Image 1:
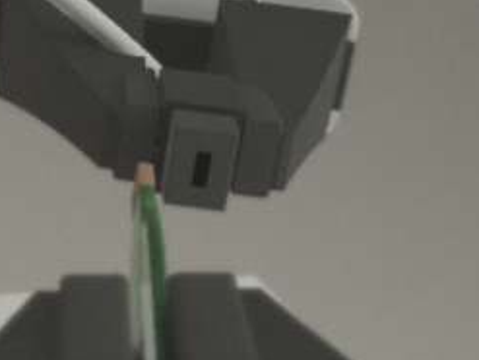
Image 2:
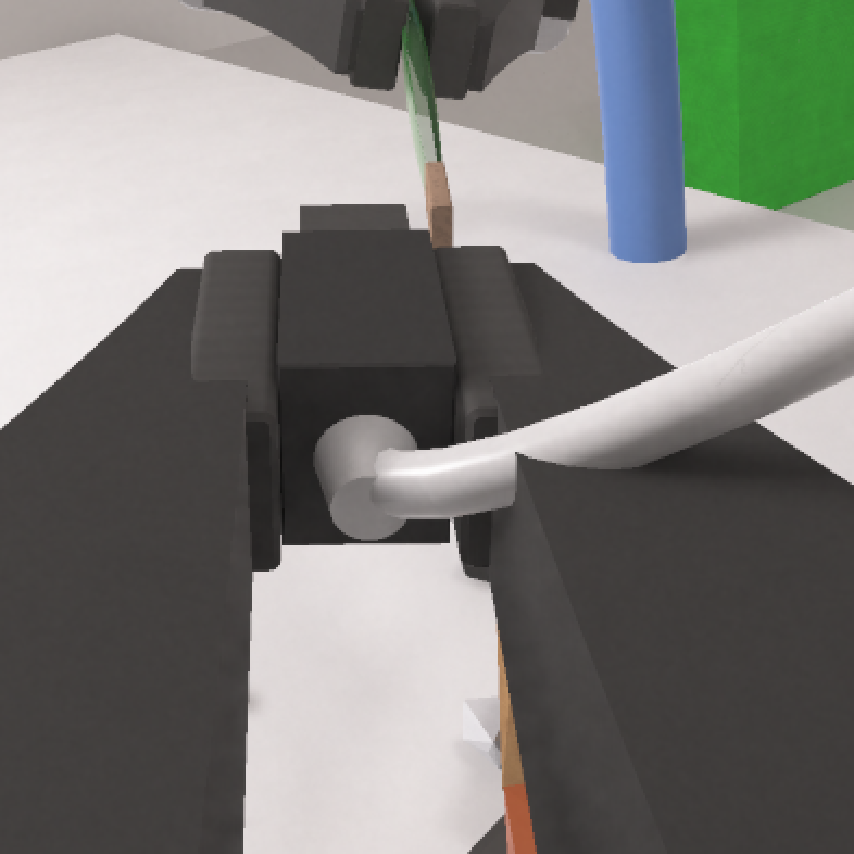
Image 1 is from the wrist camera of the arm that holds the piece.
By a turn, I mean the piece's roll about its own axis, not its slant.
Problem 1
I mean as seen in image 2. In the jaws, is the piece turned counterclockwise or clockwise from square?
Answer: counterclockwise
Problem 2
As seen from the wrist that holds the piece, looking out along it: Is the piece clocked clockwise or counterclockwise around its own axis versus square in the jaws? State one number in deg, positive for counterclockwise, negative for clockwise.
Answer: -12
